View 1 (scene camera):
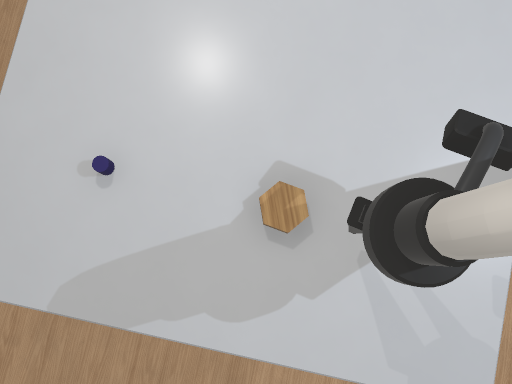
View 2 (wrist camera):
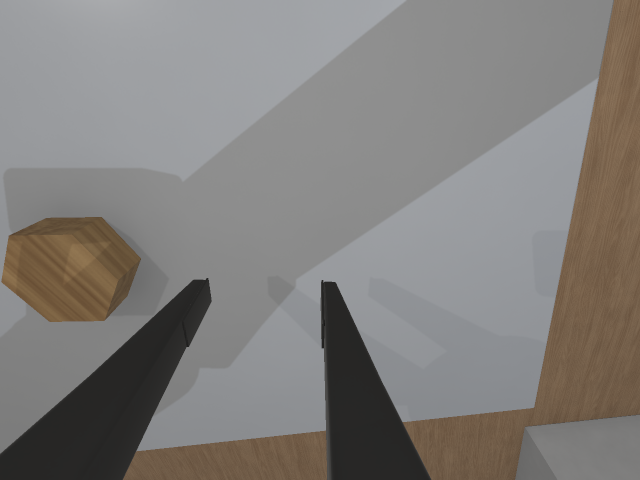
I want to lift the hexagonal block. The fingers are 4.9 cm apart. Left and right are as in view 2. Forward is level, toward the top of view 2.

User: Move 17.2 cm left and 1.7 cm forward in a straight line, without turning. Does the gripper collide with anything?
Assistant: No
